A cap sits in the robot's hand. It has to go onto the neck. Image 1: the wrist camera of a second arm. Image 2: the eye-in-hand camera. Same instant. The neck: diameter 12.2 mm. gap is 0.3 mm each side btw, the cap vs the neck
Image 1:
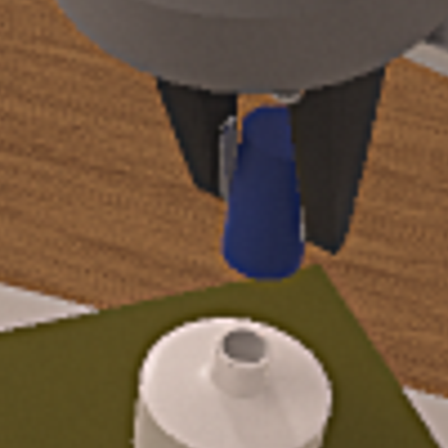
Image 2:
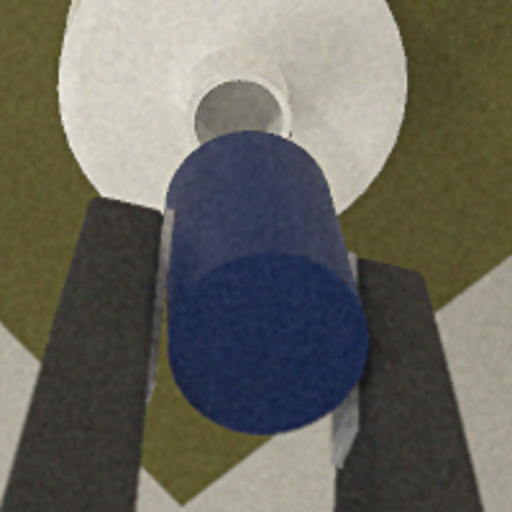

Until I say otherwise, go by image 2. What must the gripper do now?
It's lined up and straight, so guide it straight on.

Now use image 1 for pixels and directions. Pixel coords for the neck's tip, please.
(244, 346)

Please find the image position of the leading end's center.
(261, 253)

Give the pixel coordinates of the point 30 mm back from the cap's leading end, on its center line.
(285, 131)

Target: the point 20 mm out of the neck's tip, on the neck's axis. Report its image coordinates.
(258, 276)

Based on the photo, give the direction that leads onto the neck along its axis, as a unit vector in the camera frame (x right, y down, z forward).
[-0.05, 0.71, 0.70]

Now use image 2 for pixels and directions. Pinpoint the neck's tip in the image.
(238, 122)

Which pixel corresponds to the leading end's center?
(248, 208)

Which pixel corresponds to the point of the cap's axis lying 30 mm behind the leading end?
(268, 344)

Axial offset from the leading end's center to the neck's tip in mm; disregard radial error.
26.2 mm

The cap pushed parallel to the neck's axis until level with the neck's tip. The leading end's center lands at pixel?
(236, 122)

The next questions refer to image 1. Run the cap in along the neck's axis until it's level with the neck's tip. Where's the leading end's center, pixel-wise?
(243, 346)
